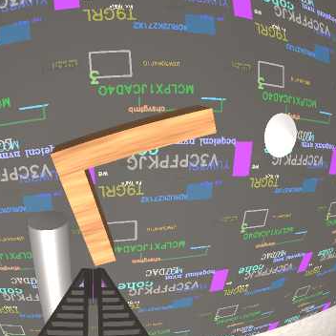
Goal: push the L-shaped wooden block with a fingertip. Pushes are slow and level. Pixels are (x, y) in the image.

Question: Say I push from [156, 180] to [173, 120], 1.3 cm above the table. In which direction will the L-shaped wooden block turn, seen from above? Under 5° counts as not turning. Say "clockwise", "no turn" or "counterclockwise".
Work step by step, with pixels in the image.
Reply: In the image, it goes mostly up.
The center of mass is at [114, 170].
The push's line passes right of the center of mass.
Pushing up, right of the center of mass, turns it counterclockwise.
Answer: counterclockwise
